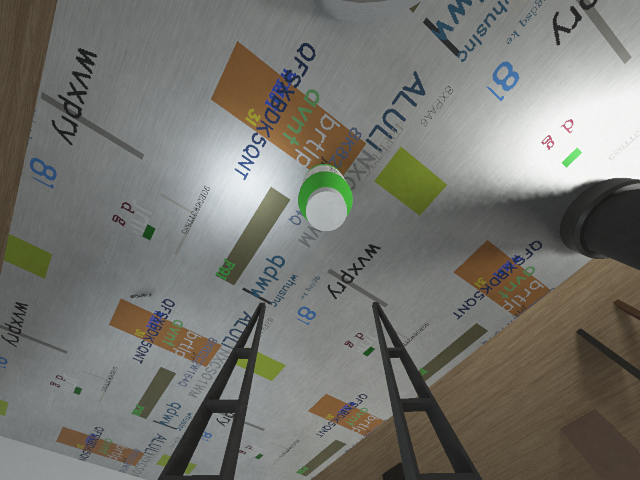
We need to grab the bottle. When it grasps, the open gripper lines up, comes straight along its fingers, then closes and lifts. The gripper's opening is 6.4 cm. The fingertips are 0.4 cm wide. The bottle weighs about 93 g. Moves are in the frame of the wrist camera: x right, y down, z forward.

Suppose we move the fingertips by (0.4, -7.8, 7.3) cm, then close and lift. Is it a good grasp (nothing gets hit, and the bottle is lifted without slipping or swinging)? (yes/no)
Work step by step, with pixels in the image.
Open fingertips: (288, 196) and (358, 195)
Their height above the table: 4.6 cm
Way in: clear.
The fingers overlap it by 5.5 cm from their tips.
Width at the pads: 4.3 cm
Once gripped, the pads press on it head-on.
Weight: about 93 g
Center of mass: (324, 194)
The pads can hold that.
Answer: yes

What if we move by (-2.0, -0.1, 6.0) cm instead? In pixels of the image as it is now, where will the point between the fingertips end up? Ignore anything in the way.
(295, 284)

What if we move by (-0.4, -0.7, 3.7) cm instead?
(313, 282)

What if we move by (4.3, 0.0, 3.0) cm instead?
(379, 293)

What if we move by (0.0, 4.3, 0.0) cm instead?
(319, 376)
